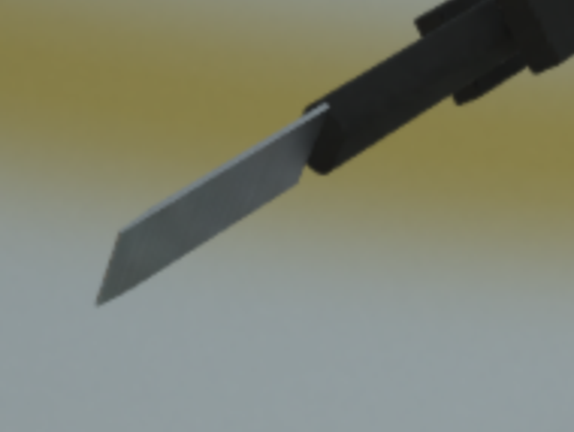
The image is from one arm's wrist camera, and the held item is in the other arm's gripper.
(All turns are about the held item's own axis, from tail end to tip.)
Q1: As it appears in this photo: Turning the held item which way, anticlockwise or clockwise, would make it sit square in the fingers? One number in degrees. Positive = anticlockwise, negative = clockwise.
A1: -31.0

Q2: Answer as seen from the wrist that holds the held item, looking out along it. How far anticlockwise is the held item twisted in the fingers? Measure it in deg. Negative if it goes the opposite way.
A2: -31.0
